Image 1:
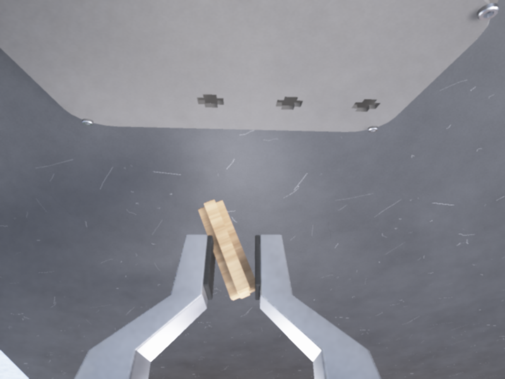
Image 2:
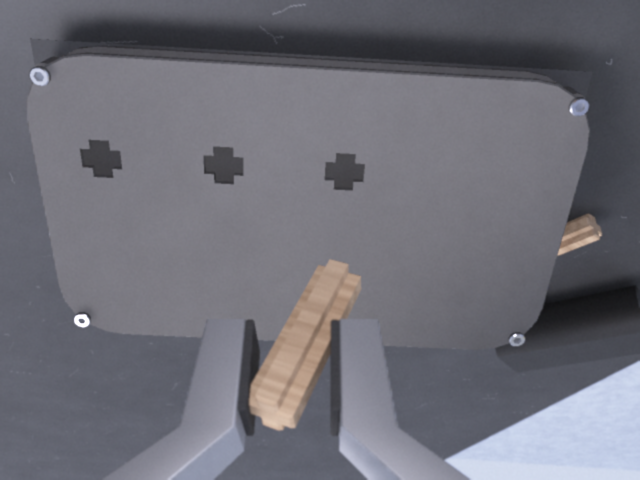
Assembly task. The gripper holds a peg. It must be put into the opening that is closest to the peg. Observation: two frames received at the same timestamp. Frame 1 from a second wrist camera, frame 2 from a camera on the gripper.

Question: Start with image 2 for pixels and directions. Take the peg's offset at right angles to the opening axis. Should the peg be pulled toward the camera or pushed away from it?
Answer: pulled
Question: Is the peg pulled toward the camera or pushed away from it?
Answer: pushed
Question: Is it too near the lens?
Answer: No
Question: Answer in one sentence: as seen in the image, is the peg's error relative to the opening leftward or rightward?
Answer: Its error is leftward.
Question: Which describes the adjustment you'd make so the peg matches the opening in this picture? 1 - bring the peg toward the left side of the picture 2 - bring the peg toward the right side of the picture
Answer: 2
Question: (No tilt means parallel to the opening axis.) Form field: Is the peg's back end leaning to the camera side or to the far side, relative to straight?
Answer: The back end leans 15.4° to the far side.
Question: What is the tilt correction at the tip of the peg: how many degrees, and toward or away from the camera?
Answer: 15.4° away from the camera
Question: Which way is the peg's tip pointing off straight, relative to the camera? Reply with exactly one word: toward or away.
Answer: toward
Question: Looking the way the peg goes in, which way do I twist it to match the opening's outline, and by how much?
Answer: Clockwise, 3.3°
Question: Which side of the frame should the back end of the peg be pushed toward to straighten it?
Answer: Right
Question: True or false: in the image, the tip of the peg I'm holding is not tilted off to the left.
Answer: True
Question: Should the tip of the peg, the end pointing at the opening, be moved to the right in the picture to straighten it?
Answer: No
